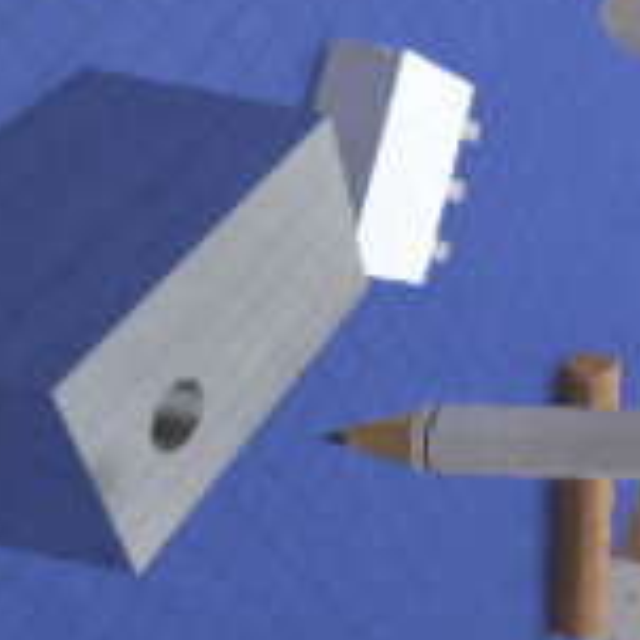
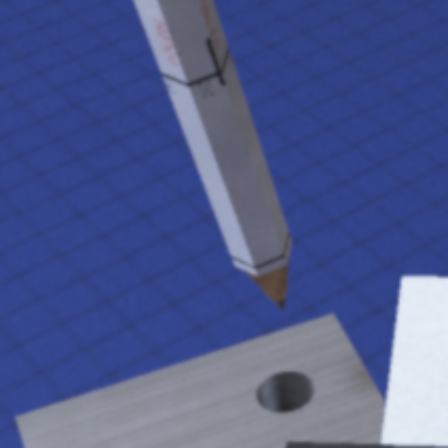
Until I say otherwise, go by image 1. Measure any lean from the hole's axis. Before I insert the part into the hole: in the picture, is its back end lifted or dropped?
Lifted
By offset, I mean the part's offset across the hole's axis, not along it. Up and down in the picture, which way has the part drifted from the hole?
Up
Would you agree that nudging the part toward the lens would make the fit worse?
Yes
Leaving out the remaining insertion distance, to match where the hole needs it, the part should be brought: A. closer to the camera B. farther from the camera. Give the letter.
B
